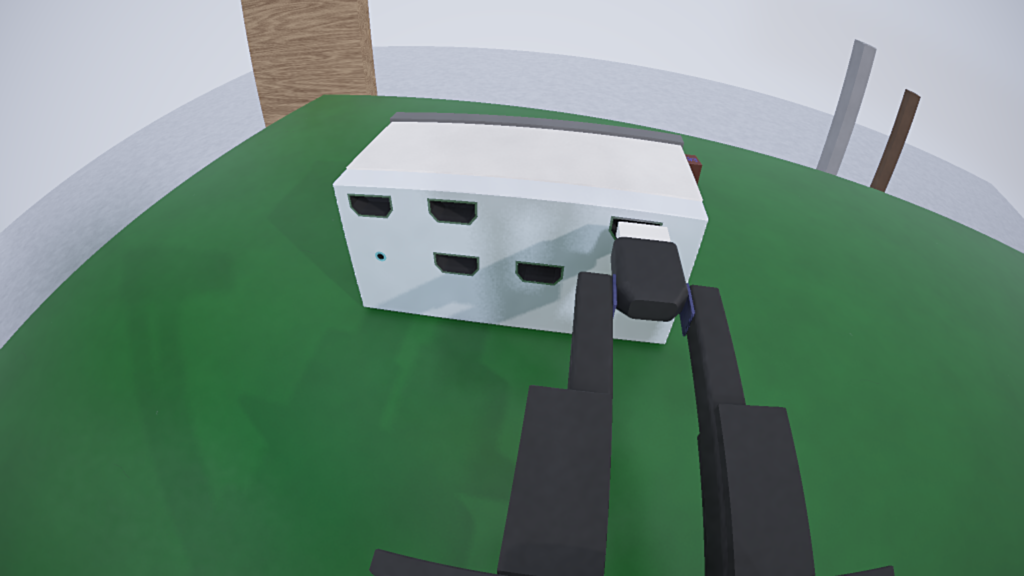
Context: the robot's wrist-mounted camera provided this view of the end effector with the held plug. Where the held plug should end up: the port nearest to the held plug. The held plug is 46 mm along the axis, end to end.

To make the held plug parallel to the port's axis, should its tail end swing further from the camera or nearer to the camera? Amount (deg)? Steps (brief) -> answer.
If it were straight, the held plug would be seen about 35° from end-on
It's seen about 36° from end-on
Its tail end leans 36 - 35 = 1° further from the camera, so its tip points nearer to the camera
=> Nearer, 1°
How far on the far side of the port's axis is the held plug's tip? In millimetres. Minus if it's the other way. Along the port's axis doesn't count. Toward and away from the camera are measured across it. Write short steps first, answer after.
Tip at (640,234), port at (634,231)
Gap along the axis ≈ 7.8 mm
Pushed straight in, it lands at (639,224)
Its miss has a component of 6.6 px nearer to the camera
Scale that way ≈ 1.89 px/mm
Offset = 6.6 / 1.89 = 3.5 mm
=> -3.5
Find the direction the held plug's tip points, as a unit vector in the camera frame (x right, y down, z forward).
[0.13, -0.67, 0.73]
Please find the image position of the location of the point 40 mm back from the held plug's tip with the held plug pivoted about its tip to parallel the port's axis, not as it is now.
(648,298)
